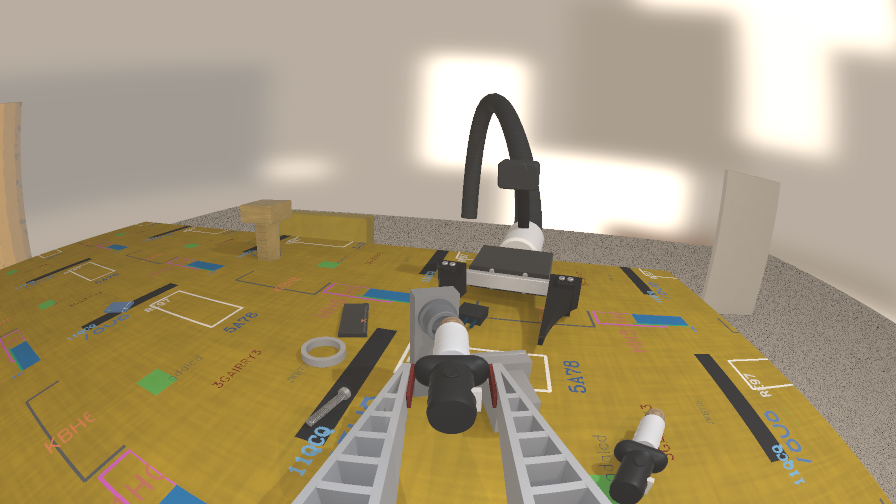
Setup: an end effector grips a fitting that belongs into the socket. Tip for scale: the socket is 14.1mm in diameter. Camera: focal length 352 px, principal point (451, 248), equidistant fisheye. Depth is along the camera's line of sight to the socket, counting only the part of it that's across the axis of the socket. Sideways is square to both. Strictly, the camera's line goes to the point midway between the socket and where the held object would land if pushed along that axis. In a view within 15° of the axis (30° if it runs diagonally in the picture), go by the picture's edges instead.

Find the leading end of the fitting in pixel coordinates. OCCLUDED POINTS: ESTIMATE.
(451, 327)

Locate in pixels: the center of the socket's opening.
(444, 327)

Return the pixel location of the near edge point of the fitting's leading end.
(445, 318)

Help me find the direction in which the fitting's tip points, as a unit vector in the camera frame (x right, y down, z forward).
[0.00, -0.27, 0.96]

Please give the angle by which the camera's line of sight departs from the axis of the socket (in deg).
33.6

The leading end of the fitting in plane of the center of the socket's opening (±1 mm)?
no

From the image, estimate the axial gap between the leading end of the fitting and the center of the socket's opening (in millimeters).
13.1

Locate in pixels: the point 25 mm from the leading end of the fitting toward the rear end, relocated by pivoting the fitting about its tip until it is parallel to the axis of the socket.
(469, 353)

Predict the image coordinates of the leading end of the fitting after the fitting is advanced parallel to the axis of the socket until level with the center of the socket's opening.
(443, 316)

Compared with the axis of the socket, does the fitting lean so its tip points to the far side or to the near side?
far side

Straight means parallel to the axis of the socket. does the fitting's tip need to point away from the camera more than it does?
no

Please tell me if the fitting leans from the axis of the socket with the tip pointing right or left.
right

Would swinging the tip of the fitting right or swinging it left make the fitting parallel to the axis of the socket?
left

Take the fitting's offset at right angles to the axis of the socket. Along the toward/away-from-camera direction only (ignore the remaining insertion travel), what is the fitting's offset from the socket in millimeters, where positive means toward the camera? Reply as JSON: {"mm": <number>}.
{"mm": 6.1}
